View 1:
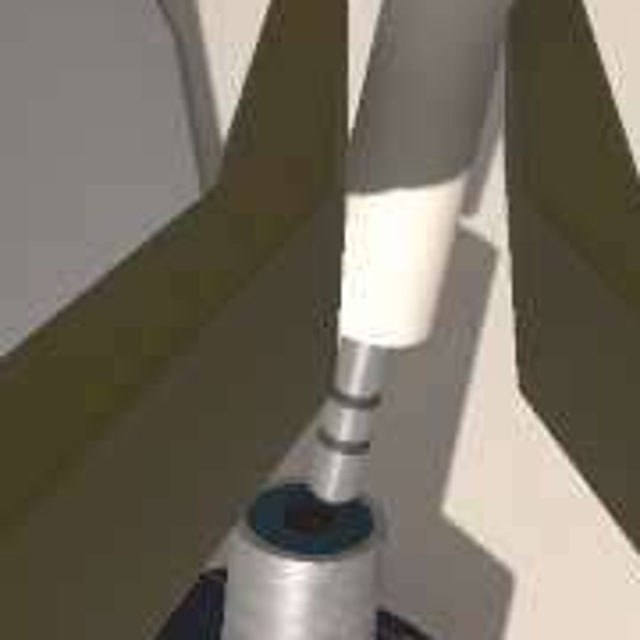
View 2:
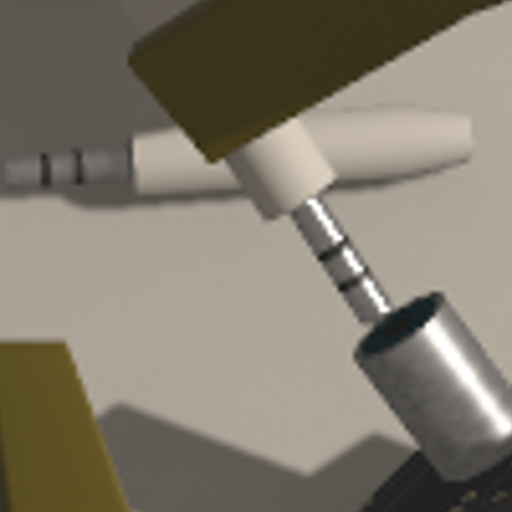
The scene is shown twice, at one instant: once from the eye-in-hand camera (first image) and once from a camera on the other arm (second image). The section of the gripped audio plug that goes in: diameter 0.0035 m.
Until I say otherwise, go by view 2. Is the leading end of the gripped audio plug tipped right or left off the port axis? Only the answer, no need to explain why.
left

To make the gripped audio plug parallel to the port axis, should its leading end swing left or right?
right

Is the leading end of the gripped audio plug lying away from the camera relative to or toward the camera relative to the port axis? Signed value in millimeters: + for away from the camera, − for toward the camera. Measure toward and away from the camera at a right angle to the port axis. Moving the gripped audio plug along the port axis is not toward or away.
1.8

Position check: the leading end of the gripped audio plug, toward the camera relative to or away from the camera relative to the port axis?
away

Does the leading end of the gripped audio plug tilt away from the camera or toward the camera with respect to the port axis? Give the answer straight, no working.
toward

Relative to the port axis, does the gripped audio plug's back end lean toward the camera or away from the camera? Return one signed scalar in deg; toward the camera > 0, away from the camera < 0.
-6

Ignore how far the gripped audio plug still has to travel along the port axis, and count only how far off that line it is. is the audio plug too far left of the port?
yes
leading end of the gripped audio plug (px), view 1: (331, 492)
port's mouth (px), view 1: (310, 518)
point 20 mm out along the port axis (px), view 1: (335, 253)
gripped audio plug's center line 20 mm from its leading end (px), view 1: (392, 234)
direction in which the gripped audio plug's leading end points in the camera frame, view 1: [-0.21, 0.89, 0.39]
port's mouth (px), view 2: (398, 326)
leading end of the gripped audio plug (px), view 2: (380, 318)
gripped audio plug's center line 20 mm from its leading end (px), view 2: (265, 145)
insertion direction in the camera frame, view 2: [0.61, 0.76, 0.21]
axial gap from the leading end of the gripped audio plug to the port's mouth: 1.2 mm
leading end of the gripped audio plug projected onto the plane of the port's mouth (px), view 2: (387, 328)
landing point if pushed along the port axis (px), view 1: (330, 507)
